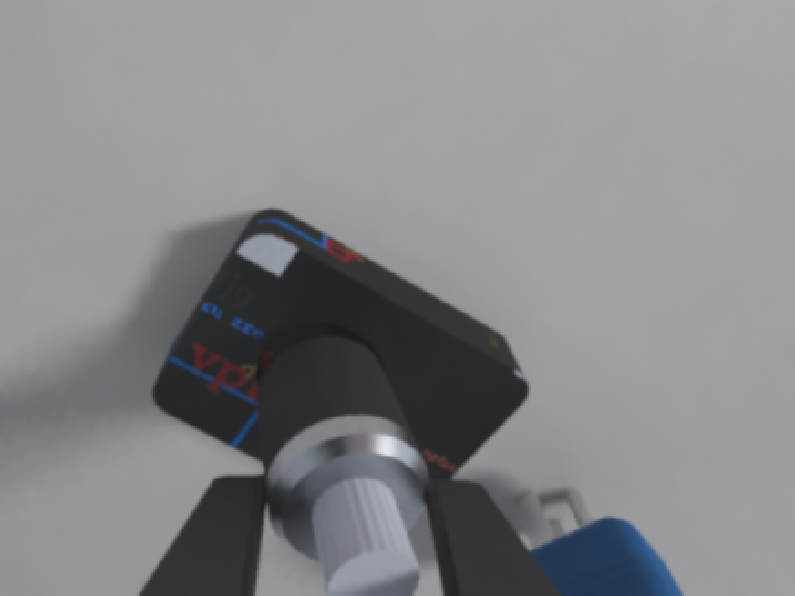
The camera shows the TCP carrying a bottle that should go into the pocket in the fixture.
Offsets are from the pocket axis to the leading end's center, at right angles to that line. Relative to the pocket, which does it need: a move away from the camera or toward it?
away

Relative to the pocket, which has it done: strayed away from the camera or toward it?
toward

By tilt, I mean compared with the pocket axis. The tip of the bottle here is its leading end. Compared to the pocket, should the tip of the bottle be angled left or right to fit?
Right.

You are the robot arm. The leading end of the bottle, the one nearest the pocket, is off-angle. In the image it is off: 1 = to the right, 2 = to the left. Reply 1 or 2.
2
